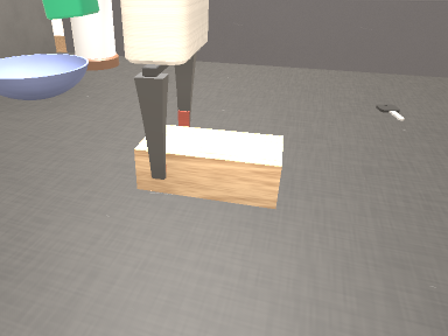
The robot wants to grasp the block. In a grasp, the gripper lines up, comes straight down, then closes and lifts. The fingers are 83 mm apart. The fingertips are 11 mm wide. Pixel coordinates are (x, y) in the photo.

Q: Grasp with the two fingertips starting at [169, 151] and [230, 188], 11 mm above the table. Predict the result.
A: A finger hits the block on the way in.
